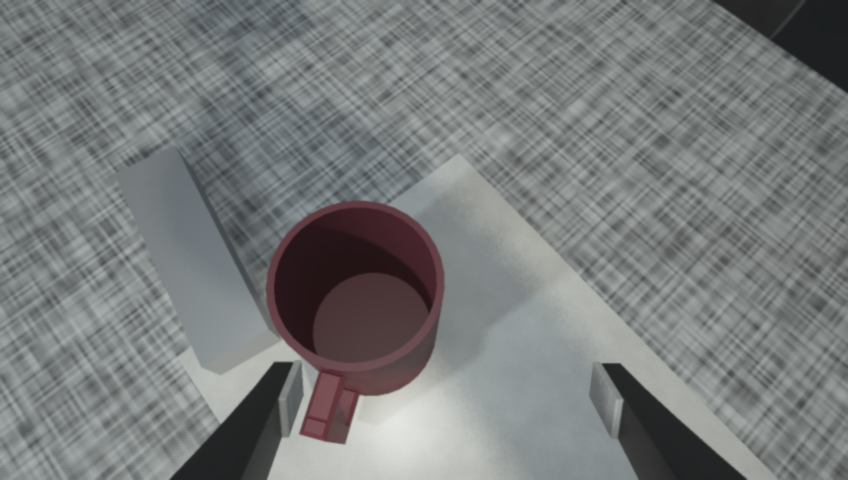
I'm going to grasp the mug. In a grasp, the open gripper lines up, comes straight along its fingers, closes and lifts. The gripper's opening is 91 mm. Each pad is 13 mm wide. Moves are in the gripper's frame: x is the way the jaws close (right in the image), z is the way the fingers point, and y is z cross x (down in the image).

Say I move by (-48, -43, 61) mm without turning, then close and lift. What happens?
The fingers miss it, and close on air.
